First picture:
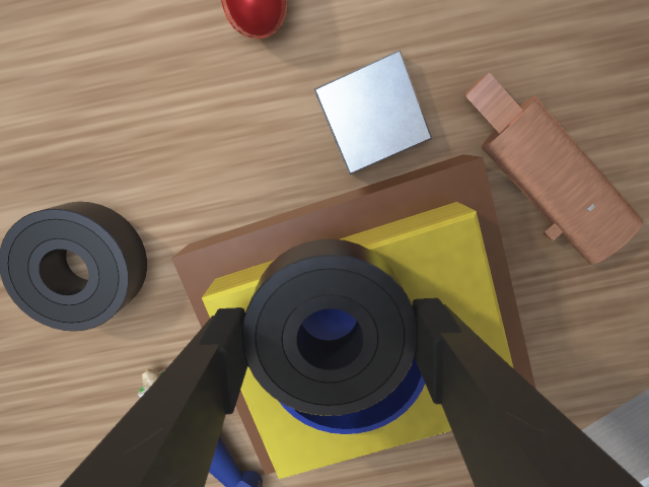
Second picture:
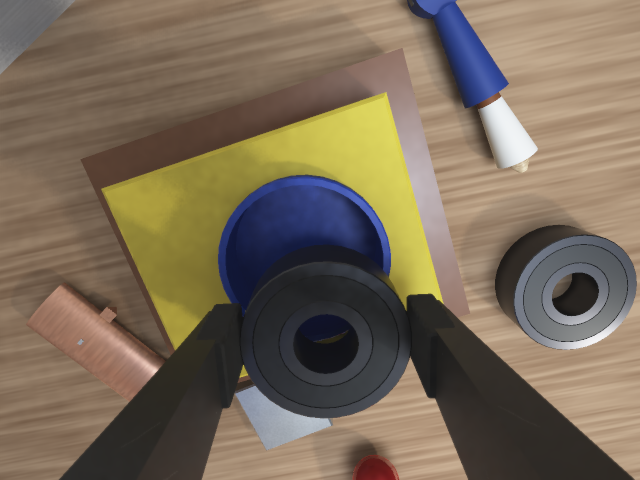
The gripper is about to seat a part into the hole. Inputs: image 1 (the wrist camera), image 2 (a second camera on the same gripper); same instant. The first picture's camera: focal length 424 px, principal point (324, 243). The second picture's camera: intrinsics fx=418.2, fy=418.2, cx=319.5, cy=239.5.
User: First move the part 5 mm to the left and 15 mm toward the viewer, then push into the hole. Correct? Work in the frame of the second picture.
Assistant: Yes. It's already straight, so go ahead.
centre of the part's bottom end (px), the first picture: (328, 313)
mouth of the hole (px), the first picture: (347, 364)
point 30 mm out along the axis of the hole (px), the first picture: (357, 441)
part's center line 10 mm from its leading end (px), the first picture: (329, 330)
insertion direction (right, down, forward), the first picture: [-0.01, -0.25, 0.97]
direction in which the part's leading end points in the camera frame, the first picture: [-0.01, -0.25, 0.97]
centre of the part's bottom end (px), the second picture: (324, 317)
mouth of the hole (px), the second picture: (304, 263)
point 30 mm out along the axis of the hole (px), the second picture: (300, 311)
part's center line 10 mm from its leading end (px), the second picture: (325, 334)
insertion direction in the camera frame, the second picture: [-0.01, -0.25, 0.97]
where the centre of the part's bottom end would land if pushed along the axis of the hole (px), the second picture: (324, 317)
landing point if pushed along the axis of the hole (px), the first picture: (328, 313)
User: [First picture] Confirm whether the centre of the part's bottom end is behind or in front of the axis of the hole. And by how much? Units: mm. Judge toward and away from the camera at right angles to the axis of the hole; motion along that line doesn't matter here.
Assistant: in front, 15 mm
